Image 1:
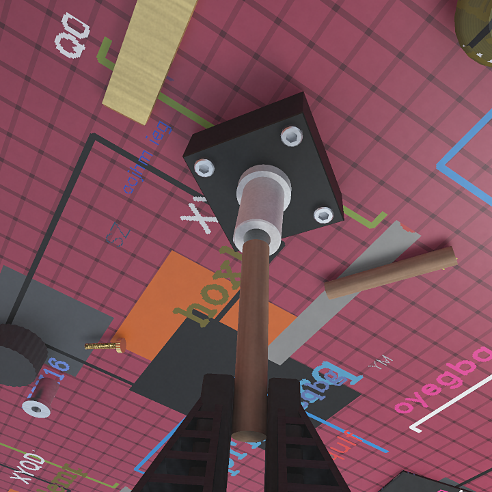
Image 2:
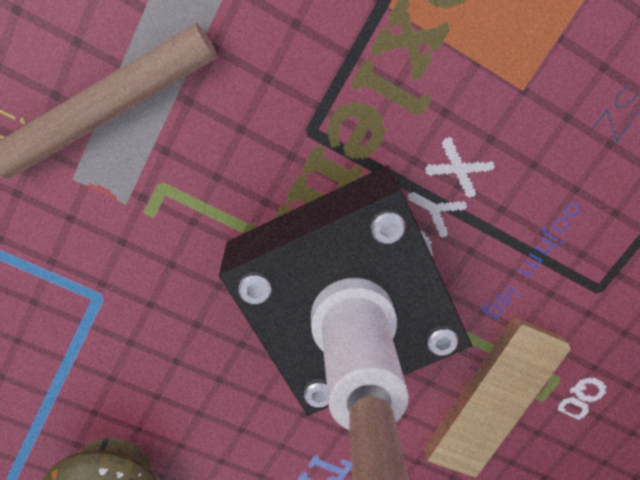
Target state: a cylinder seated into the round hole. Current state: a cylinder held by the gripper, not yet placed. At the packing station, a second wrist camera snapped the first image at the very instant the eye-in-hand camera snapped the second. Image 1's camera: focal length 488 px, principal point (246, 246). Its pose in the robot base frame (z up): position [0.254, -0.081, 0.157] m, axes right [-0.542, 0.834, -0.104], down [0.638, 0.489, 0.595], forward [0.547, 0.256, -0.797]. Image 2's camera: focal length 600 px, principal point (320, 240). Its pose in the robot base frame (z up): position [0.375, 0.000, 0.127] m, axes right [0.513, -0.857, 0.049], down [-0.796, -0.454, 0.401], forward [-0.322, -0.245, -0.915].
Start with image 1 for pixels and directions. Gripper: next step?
Tilt the cylinder's tail end 5 degrees to the left and 14 degrees nearer to the camera, pivoting on its tip. Then push it straight in.
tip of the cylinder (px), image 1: (255, 247)
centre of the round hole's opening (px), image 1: (256, 239)
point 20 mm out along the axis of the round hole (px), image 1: (249, 287)
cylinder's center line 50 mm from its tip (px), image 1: (249, 434)
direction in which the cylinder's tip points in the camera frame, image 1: [0.04, -0.78, 0.63]
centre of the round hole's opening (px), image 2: (368, 402)
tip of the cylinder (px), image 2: (371, 417)
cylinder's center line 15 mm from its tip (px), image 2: (378, 467)
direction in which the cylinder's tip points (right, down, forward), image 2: [0.02, -0.17, 0.99]
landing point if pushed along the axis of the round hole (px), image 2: (368, 402)
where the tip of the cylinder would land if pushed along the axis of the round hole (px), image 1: (257, 239)
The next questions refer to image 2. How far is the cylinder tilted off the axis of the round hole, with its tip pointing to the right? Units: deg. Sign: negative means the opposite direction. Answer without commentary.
1
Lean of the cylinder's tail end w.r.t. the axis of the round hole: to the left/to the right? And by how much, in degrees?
left, 1 degree
